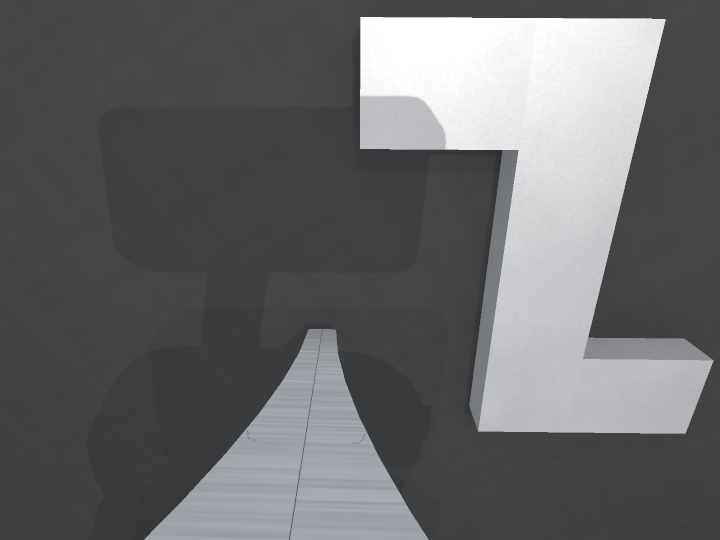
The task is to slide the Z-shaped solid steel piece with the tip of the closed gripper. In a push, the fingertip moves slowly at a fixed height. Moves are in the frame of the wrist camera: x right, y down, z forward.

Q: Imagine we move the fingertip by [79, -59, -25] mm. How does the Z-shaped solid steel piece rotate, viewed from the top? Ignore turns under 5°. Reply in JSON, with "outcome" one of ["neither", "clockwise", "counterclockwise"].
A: {"outcome": "clockwise"}

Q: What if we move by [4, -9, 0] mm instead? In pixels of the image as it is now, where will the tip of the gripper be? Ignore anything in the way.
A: [338, 304]
